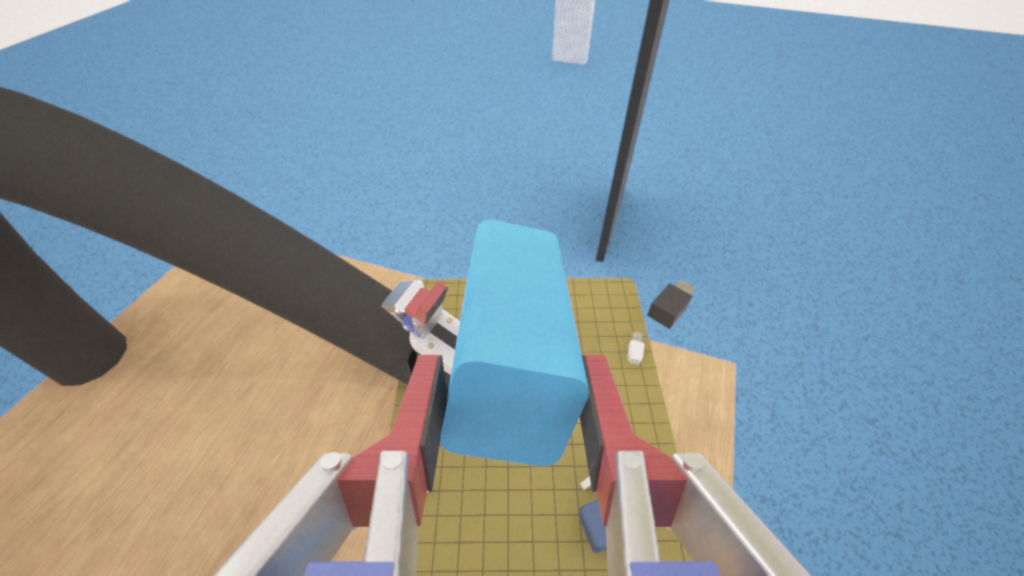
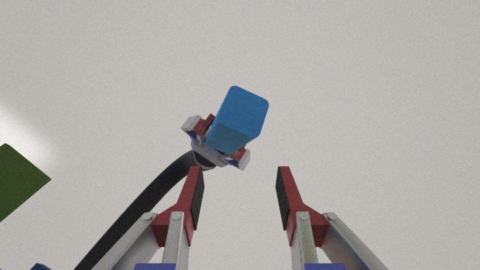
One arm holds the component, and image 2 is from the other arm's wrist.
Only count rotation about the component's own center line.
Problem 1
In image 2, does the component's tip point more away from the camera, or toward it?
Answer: Toward

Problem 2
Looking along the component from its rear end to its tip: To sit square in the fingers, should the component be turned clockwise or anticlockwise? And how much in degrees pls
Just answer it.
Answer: Anticlockwise, 12.9 deg

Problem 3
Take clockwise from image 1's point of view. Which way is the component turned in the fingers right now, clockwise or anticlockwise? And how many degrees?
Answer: Clockwise, 12.9 deg

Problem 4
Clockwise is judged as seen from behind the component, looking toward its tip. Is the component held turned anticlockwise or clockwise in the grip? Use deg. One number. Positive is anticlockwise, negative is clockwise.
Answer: -12.9

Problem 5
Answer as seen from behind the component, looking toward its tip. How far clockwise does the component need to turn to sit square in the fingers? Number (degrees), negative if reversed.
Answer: -12.9
